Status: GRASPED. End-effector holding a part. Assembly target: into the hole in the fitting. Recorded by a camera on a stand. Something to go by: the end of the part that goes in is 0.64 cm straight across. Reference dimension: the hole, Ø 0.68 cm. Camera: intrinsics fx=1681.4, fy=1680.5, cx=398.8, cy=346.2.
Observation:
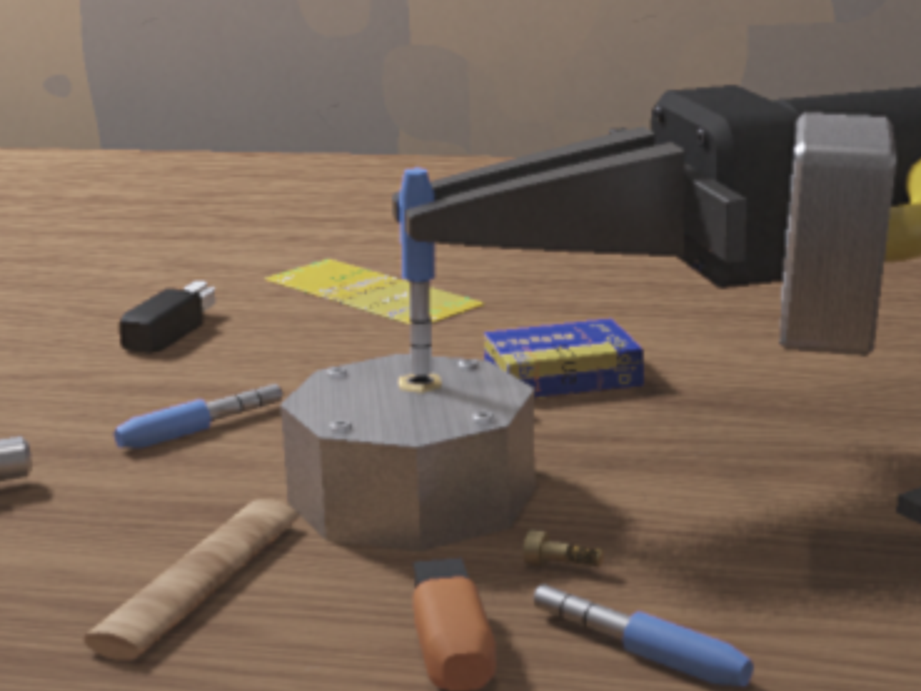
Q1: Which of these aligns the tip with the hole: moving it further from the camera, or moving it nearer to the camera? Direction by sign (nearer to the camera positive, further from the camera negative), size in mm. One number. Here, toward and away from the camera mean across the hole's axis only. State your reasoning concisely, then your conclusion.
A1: Tip at (422, 374), hole at (420, 380)
Gap along the axis ≈ 2.2 mm
Pushed straight in, it lands at (422, 381)
Its miss has a component of 1.0 px nearer to the camera
Scale that way ≈ 1.19 px/mm
Offset = 1.0 / 1.19 = 0.8 mm
Answer: -0.8
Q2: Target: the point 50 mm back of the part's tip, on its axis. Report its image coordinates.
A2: (417, 210)
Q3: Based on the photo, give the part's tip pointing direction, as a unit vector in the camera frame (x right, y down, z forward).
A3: [0.03, 0.96, 0.28]
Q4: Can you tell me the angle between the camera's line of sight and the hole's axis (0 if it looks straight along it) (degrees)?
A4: 69°
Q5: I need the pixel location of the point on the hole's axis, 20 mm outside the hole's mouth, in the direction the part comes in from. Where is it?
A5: (417, 317)
